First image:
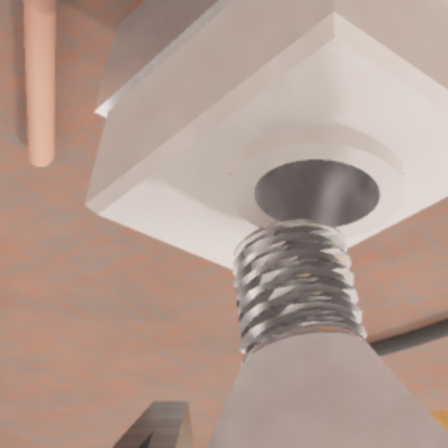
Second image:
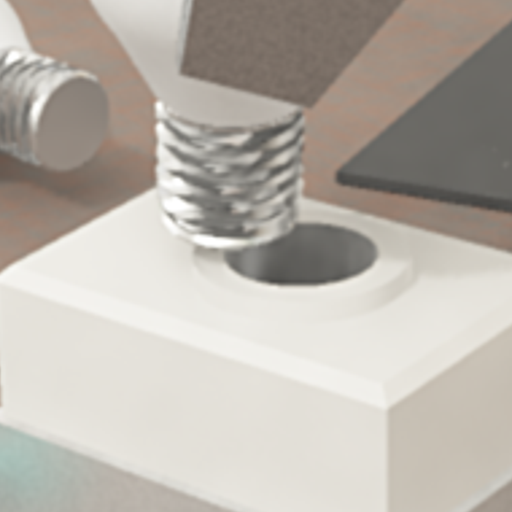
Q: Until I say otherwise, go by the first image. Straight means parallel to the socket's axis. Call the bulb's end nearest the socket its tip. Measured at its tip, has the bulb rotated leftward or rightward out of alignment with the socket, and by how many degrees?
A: Leftward, 10°
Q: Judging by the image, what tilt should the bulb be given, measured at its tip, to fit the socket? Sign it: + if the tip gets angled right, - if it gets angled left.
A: 10°
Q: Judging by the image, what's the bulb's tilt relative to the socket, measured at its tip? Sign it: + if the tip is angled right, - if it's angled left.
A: -10°
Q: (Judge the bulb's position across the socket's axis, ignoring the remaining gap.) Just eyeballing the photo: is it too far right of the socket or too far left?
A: It's too far left.
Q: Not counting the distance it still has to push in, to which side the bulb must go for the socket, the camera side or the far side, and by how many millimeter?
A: To the camera side, 7.9 mm.
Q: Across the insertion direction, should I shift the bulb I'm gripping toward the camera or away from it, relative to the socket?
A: I should shift it toward the camera.
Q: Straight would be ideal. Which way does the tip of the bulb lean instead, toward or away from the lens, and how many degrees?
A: Away from the lens, 2°
